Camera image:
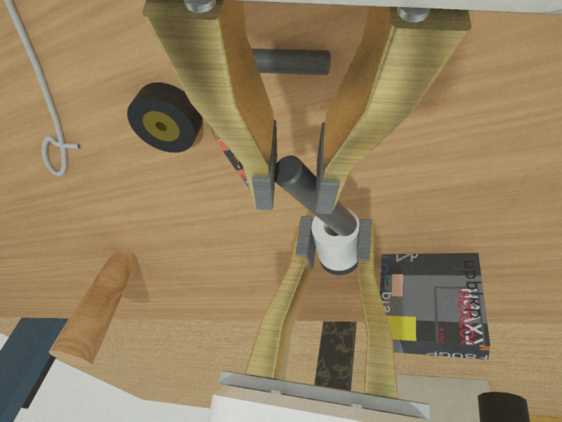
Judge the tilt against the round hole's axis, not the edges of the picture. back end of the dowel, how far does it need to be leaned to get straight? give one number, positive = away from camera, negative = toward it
+10°
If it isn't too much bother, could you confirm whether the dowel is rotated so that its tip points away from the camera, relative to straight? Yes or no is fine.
Yes
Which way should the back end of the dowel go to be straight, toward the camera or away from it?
Away from the camera, by 10°.
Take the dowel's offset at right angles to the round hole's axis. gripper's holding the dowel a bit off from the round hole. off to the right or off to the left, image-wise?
to the right
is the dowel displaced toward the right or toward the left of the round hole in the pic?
toward the right
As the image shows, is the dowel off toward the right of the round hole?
Yes
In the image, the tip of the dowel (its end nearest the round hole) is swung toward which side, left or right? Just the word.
right
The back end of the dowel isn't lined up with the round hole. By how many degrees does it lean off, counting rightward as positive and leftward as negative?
-16°
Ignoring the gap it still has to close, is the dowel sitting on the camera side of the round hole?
Yes
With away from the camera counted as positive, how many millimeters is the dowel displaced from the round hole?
-5 mm
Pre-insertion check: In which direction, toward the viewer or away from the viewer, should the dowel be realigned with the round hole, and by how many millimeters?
Away from the viewer, 5 mm
